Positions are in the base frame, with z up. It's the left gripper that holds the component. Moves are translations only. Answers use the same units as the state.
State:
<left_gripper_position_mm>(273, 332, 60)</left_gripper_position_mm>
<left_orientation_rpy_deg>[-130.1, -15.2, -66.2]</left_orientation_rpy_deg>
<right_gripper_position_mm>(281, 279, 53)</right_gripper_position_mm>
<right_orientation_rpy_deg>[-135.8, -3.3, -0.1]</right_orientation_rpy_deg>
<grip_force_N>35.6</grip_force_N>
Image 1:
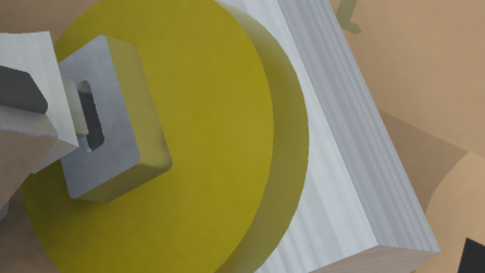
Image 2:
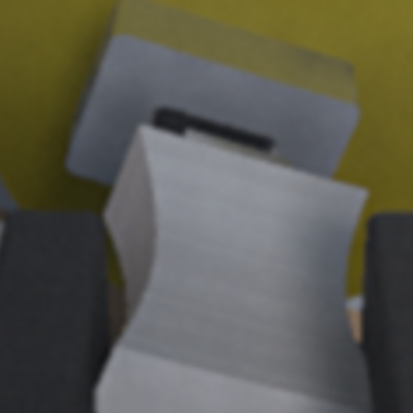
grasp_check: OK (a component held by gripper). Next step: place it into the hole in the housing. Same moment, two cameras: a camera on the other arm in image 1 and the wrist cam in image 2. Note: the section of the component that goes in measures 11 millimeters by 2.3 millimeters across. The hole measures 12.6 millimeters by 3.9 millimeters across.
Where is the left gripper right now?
(273, 332, 60)
